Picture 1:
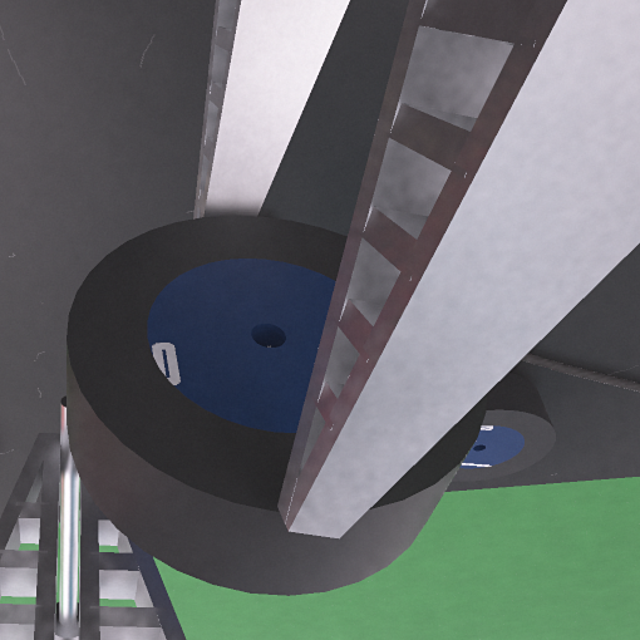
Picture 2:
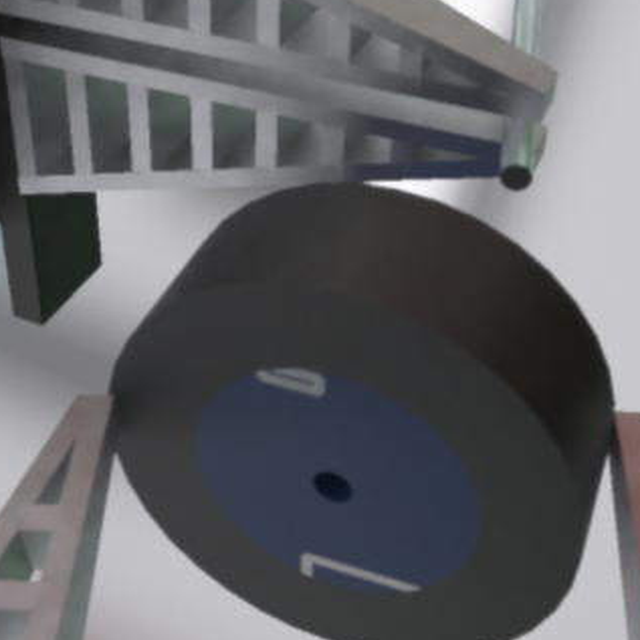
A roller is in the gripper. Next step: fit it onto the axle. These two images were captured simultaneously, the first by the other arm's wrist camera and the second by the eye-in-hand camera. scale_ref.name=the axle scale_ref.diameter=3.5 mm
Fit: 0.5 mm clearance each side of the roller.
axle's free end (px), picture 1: (71, 401)
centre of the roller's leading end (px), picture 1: (245, 425)
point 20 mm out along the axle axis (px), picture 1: (73, 295)
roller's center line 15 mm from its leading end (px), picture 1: (263, 354)
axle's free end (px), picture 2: (516, 177)
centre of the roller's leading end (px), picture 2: (389, 370)
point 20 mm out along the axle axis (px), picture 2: (508, 300)
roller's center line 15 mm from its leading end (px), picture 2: (344, 462)
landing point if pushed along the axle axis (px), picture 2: (394, 340)
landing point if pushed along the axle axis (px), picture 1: (240, 451)
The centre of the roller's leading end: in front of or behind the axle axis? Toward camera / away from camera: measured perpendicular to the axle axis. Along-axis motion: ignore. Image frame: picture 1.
in front
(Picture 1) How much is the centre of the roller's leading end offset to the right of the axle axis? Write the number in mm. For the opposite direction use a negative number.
26
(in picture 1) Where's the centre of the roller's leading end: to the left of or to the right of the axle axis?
right
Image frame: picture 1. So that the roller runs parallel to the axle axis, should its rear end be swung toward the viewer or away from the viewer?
away
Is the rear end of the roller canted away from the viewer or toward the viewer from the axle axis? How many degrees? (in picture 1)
toward, 11 degrees
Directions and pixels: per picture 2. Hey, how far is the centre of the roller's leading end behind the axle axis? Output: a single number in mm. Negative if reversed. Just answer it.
25
